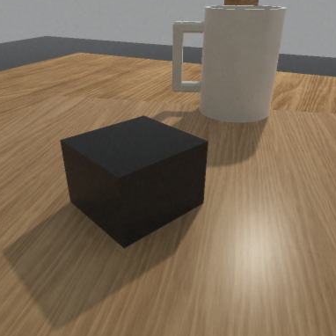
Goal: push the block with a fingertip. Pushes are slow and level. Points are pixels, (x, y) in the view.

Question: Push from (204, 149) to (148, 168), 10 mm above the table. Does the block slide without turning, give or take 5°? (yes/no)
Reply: no
